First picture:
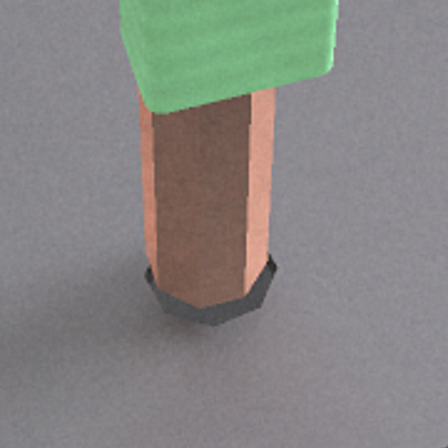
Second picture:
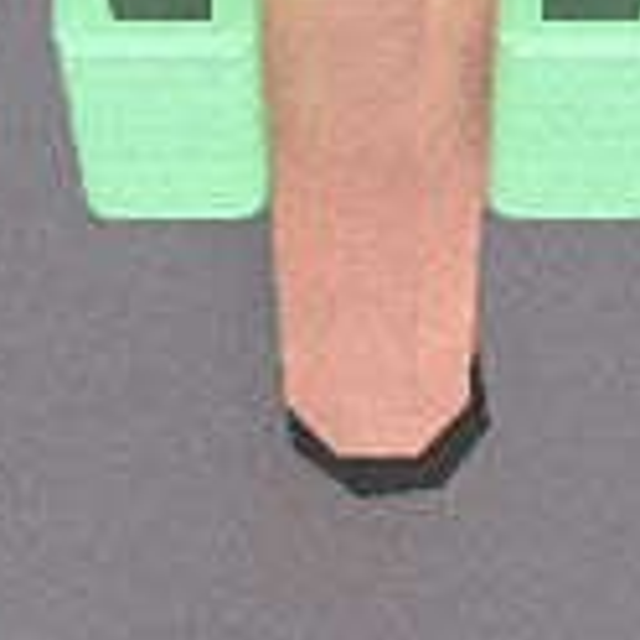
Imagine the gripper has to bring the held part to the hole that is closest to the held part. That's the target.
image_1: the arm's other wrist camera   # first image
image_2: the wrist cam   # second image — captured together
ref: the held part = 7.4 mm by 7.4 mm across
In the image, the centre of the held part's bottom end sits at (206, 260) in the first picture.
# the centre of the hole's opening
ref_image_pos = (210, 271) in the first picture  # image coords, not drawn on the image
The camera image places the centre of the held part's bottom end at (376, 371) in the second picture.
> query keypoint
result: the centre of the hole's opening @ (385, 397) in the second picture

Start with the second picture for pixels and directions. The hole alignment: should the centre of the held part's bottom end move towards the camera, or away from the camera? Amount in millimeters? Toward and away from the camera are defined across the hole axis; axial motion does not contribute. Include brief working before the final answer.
The second picture: tip at (376, 371), hole at (385, 397)
The first picture: tip at (206, 260), hole at (210, 271)
Let g be the gap along the axis, d the offset away from the second picture's camera, and s the offset to the right in the second picture
s ≈ -0.6 mm
In the second picture it looks 0.9 mm out along the axis: 0.32 g + 0.95 d + 0.01 s = 0.9
In the first picture it looks 0.8 mm out along the axis: 0.6 g + 0.02 d + 0.8 s = 0.8
Solving: g = 2.1 mm, d = 0.2 mm
Answer: 0.2 mm towards
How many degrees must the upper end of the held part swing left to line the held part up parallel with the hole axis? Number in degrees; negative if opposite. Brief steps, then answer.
Tip at (376, 371)
30 mm back along its center line: (376, 108)
If it were straight, that would be at (450, 87)
The difference has a component of 65.5 px left
At about 29.41 px/mm, that's 65.5 / 29.41 = 2.2 mm
Its upper end leans asin(2.2 / 30) = 4° that way, so its tip points right
Answer: -4
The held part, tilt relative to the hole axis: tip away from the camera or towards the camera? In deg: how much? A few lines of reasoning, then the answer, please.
Tip at (376, 371)
30 mm back along its center line: (376, 108)
If it were straight, that would be at (450, 87)
The difference has a component of 38.4 px towards the camera
At about 27.69 px/mm, that's 38.4 / 27.69 = 1.4 mm
Its upper end leans asin(1.4 / 30) = 3° that way, so its tip points away from the camera
Answer: 3° away
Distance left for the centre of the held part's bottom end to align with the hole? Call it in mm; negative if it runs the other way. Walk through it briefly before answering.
Tip at (376, 371), hole at (385, 397)
Gap along the axis ≈ 2.1 mm
Pushed straight in, it lands at (372, 388)
Its miss has a component of 15.3 px left
Scale that way ≈ 24.34 px/mm
Offset = 15.3 / 24.34 = 0.6 mm
Answer: -0.6
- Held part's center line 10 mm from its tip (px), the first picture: (206, 171)
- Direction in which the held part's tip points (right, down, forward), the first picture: [0.01, 0.40, 0.92]
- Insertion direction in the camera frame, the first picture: [0.06, 0.47, 0.88]
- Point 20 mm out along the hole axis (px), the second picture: (432, 225)
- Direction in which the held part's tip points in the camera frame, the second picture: [0.00, 0.19, 0.98]
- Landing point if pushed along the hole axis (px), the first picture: (207, 279)
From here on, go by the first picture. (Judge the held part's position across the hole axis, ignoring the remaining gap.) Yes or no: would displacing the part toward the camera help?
No
